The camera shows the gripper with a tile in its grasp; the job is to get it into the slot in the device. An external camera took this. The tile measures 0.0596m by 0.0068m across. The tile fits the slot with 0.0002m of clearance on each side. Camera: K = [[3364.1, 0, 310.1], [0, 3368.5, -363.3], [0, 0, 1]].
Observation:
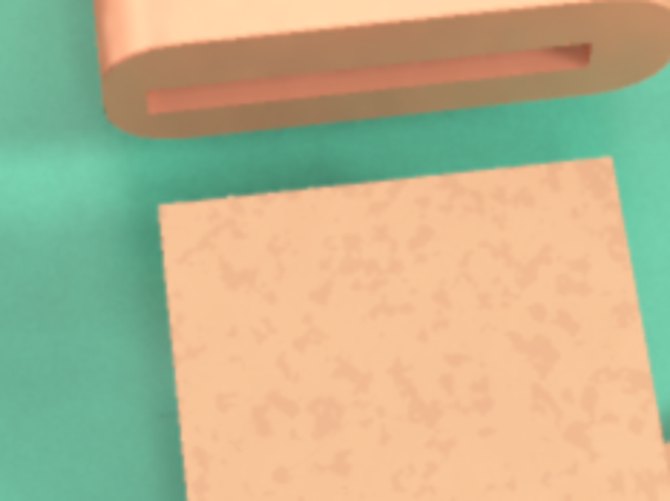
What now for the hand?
It's lined up and straight, so slide it straight in.
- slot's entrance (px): (369, 78)
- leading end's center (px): (385, 191)
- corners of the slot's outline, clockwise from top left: (146, 90), (591, 42), (588, 67), (148, 113)
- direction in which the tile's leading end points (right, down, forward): [-0.12, -0.83, 0.55]
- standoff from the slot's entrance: 17 mm
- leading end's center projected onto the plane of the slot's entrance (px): (369, 78)
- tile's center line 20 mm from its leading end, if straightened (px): (405, 333)
